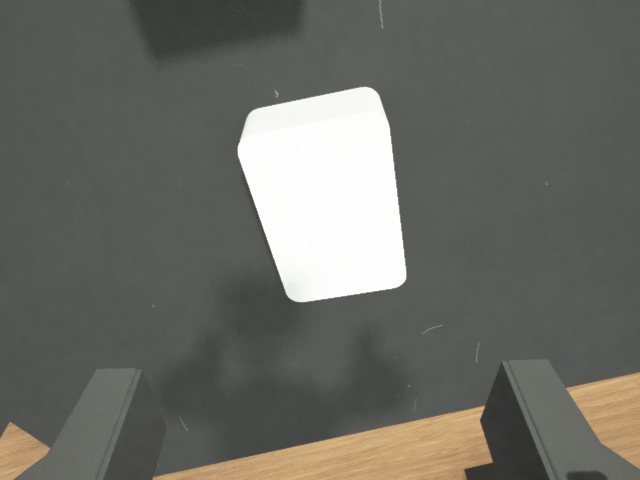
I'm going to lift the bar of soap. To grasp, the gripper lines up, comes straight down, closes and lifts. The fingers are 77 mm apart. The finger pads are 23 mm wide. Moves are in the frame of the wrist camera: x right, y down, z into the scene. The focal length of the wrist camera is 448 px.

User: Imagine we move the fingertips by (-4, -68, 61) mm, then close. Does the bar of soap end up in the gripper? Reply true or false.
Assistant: false

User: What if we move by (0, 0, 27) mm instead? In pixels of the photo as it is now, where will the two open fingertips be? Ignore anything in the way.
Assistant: (190, 366) and (454, 360)

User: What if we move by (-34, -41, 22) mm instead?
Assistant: (63, 225) and (338, 219)
